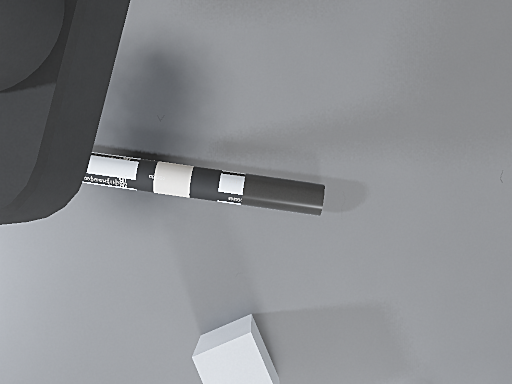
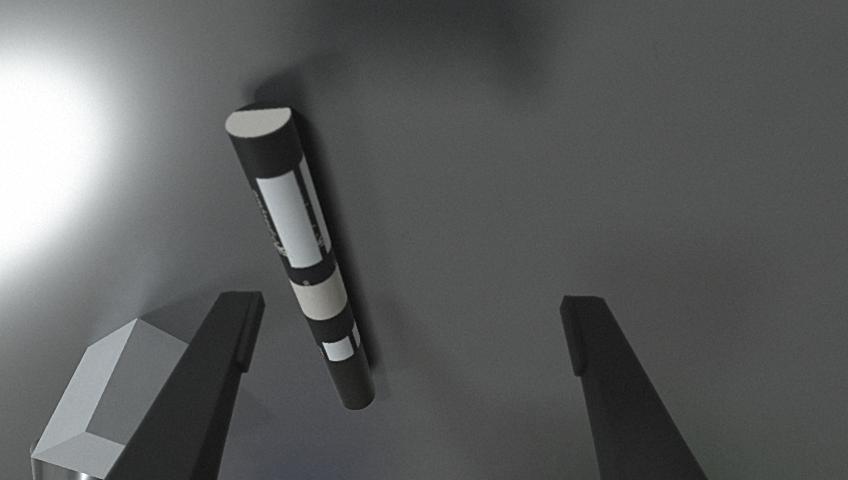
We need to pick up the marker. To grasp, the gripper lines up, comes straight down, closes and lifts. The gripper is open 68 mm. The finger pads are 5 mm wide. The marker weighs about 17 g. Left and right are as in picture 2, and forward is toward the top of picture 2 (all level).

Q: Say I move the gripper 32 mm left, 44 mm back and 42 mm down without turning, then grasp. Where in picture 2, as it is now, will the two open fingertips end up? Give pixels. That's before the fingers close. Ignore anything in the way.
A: (226, 278) and (423, 280)

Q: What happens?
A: It's held firmly, and lifts cleanly.
